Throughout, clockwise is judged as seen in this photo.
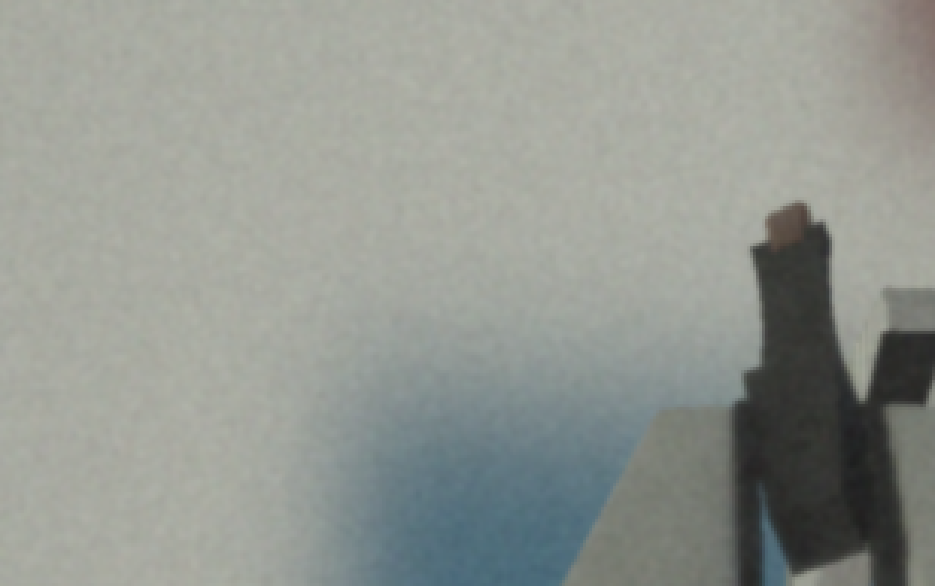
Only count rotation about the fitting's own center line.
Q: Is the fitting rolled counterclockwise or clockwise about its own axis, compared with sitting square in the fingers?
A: Counterclockwise
